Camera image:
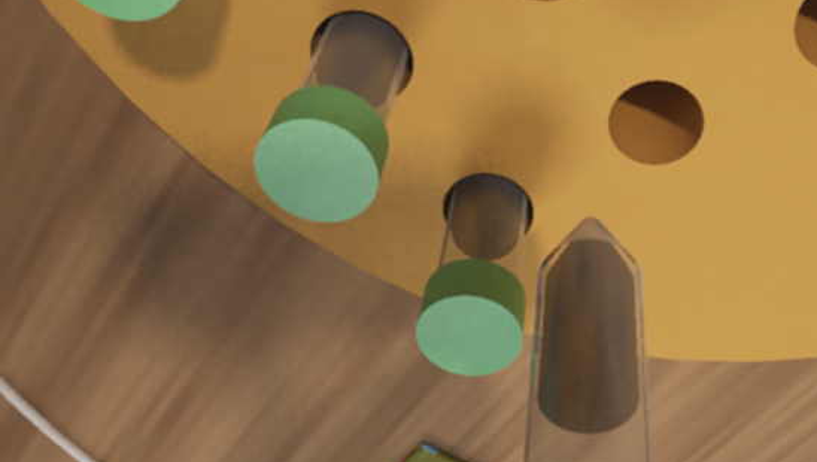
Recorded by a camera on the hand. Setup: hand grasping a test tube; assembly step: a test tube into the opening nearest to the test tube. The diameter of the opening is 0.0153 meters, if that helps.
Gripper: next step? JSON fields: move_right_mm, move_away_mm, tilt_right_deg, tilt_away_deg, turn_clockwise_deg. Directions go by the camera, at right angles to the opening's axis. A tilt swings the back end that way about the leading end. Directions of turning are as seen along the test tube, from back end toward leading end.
{"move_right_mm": 9.9, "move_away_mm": 4.6, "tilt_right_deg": 0, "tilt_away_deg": 0, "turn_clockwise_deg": 0}
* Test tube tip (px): (590, 227)
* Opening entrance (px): (656, 123)
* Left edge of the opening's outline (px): (608, 125)
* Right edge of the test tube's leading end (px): (603, 226)
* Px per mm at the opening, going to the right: 6.3
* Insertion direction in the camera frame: [-0.03, -0.64, 0.77]
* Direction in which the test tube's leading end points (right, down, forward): [-0.03, -0.64, 0.77]
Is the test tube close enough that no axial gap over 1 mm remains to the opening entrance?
No
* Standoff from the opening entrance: 3.43 cm
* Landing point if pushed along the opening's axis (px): (592, 100)
